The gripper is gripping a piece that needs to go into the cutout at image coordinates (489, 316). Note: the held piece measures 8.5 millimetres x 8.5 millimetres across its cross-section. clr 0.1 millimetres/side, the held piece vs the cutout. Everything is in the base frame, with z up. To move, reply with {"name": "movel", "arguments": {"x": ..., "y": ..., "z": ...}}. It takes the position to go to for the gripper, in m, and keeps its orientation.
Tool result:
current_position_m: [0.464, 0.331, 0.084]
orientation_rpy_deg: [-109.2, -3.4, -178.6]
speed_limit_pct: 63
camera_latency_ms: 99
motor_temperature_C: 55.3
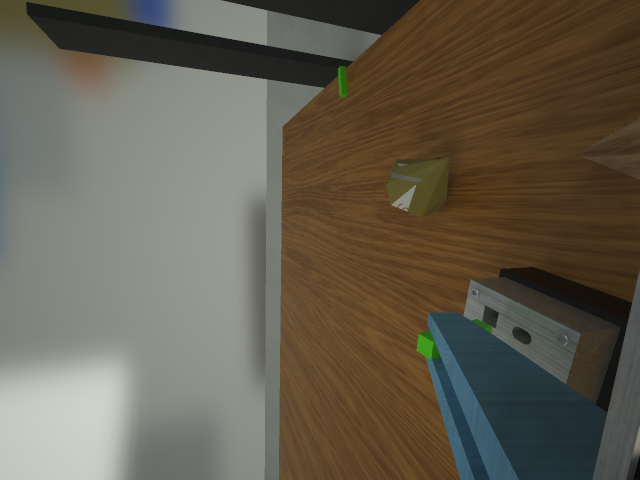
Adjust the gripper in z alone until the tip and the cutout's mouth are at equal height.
{"name": "movel", "arguments": {"x": 0.464, "y": 0.331, "z": 0.075}}
